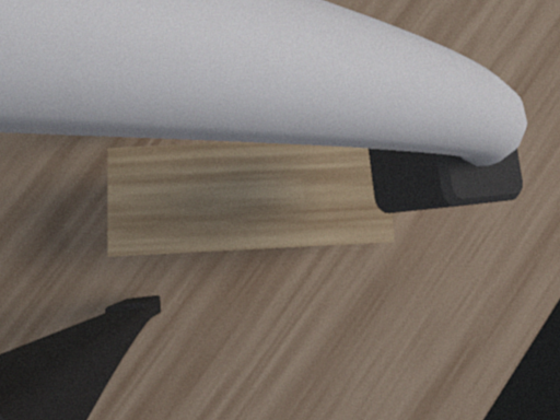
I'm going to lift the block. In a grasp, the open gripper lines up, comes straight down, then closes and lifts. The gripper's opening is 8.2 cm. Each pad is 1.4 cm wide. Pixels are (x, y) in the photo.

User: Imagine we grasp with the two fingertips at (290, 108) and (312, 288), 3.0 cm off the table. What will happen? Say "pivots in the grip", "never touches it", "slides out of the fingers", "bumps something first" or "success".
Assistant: success
